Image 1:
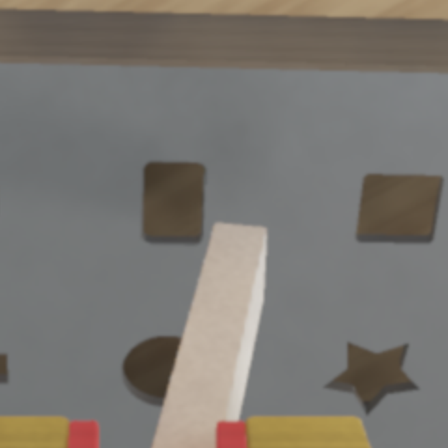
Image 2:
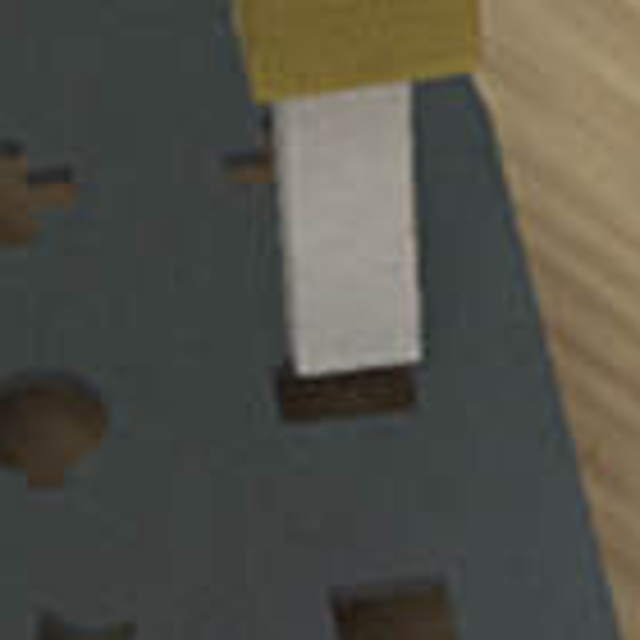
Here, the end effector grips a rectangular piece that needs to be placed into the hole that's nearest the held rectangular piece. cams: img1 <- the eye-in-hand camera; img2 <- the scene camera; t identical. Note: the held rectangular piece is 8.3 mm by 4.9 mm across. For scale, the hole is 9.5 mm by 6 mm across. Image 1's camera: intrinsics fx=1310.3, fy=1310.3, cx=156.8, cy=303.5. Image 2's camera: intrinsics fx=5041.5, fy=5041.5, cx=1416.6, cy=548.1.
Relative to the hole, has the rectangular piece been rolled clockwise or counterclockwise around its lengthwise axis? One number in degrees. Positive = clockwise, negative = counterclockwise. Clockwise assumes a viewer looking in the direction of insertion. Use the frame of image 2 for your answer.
-1.5

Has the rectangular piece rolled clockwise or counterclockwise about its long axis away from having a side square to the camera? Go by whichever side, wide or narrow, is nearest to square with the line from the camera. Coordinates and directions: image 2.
Counterclockwise

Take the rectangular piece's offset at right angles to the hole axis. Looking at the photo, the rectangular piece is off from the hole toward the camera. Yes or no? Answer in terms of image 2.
Yes

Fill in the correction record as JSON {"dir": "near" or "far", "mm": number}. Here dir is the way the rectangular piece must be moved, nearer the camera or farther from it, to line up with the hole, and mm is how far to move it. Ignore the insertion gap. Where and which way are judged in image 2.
{"dir": "far", "mm": 6}

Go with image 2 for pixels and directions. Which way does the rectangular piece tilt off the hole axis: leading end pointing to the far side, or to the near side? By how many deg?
10.4 deg to the near side

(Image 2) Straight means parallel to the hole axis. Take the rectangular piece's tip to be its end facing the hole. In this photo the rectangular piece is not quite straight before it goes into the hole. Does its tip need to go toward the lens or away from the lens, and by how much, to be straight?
Away from the lens, 10.4°

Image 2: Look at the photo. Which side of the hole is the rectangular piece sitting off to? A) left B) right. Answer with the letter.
B

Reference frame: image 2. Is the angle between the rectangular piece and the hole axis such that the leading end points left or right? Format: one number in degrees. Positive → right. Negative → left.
1.5

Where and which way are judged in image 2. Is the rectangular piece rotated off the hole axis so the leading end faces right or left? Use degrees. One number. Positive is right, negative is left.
1.5

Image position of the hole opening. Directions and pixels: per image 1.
[173, 204]

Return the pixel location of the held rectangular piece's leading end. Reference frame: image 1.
[239, 261]

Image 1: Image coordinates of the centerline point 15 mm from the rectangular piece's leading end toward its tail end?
[216, 355]

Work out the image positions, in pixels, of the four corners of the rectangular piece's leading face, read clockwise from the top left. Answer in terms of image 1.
[215, 220], [267, 225], [263, 300], [212, 294]

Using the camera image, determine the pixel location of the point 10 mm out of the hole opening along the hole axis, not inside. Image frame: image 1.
[174, 259]

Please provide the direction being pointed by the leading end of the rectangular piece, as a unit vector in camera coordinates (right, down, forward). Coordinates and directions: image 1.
[0.18, -0.56, 0.81]

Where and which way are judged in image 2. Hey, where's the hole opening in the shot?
[343, 385]

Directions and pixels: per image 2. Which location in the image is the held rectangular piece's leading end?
[354, 351]

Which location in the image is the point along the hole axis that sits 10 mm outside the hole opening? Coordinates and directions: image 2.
[341, 287]

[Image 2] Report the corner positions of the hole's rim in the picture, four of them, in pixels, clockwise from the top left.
[270, 362], [403, 347], [417, 408], [282, 423]

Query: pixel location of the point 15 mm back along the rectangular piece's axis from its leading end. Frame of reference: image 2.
[344, 170]

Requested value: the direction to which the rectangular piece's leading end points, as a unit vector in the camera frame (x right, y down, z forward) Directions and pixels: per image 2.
[-0.09, 0.78, 0.62]

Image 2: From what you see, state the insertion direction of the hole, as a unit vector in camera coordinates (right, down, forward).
[-0.14, 0.66, 0.74]

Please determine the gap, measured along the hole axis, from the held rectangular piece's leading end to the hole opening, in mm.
10

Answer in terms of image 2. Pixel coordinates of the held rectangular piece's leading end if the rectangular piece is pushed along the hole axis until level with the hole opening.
[356, 448]

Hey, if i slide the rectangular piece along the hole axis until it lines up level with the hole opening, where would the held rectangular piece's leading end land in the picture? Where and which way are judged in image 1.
[234, 206]
